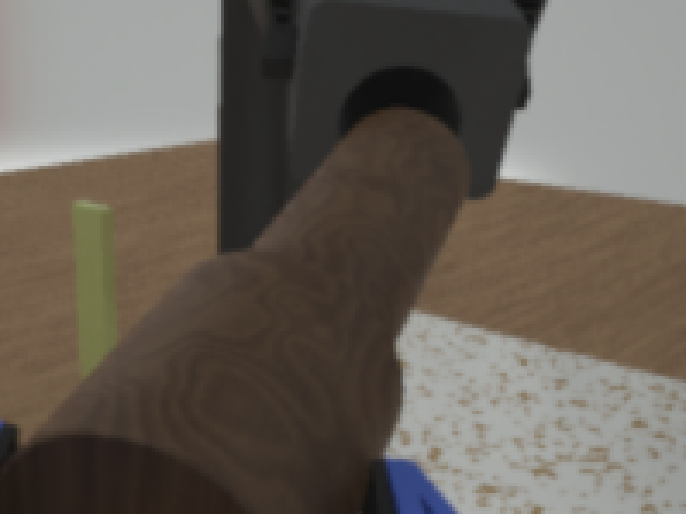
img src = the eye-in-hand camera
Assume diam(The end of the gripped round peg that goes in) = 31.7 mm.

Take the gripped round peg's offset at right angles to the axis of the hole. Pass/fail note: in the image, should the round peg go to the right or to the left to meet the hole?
To the right
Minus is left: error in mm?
-1.4 mm
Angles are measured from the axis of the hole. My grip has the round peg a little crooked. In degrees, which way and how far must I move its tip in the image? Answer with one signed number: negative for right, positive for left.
18°
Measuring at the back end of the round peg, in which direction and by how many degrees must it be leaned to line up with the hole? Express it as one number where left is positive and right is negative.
-18°
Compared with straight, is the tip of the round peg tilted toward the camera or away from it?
The tip is tilted 9° away from the camera.
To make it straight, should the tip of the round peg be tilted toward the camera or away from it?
The tip should be tilted 9° toward the camera.
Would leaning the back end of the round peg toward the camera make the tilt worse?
Yes
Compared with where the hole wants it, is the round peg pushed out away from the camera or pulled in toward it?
Pulled in
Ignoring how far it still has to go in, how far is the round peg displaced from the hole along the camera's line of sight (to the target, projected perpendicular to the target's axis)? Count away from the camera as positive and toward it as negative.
-1.8 mm
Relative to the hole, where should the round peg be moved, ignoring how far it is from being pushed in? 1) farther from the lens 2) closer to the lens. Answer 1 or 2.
1
